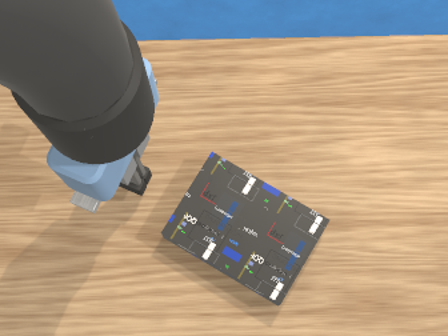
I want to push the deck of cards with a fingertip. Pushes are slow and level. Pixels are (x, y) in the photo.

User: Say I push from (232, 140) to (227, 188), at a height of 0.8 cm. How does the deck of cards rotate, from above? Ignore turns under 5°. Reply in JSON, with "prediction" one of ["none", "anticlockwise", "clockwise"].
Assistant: {"prediction": "anticlockwise"}
